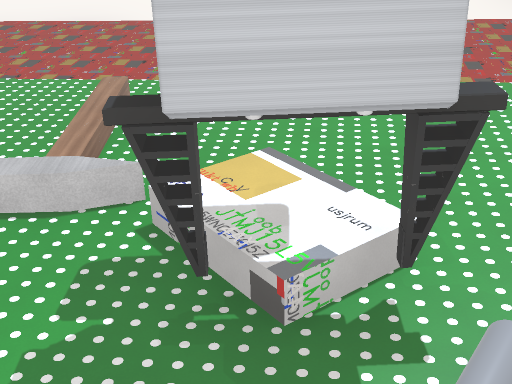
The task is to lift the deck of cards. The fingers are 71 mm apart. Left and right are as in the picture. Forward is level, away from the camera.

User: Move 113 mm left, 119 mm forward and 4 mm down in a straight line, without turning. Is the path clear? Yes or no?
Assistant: No
